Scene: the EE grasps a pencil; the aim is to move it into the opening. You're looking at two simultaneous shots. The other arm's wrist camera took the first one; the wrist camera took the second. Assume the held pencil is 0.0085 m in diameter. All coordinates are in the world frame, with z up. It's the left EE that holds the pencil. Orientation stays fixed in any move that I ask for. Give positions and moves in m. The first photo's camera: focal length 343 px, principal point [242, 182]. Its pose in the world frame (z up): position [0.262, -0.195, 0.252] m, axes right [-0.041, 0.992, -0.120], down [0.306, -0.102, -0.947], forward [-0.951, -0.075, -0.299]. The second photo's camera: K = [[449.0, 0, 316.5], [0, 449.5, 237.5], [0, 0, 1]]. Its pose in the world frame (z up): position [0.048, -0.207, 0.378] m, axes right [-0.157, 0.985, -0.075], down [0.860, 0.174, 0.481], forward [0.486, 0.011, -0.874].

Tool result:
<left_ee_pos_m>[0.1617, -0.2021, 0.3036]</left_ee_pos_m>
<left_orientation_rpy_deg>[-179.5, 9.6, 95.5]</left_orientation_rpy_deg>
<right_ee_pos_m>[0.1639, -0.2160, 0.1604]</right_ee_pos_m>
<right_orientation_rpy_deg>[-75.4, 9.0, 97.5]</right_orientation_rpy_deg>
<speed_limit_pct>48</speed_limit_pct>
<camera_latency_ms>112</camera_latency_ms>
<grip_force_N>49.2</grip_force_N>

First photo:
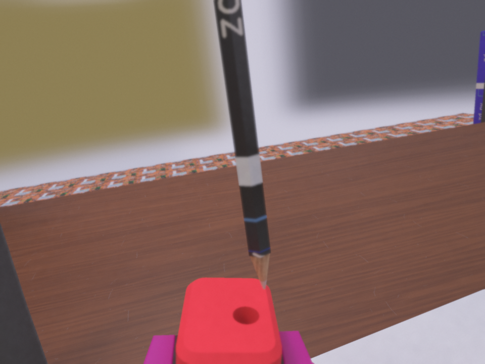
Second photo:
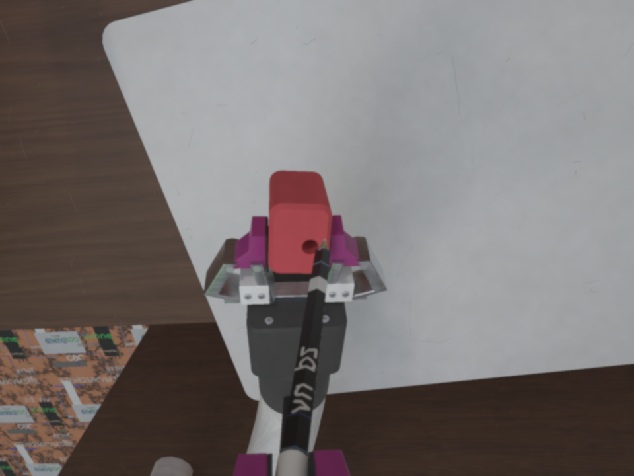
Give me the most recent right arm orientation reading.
[-75.4, 9.0, 97.5]

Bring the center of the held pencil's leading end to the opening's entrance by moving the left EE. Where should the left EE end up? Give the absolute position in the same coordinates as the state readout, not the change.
[0.1699, -0.2087, 0.2996]

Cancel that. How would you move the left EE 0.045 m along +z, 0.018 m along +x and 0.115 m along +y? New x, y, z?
[0.1797, -0.0871, 0.3486]
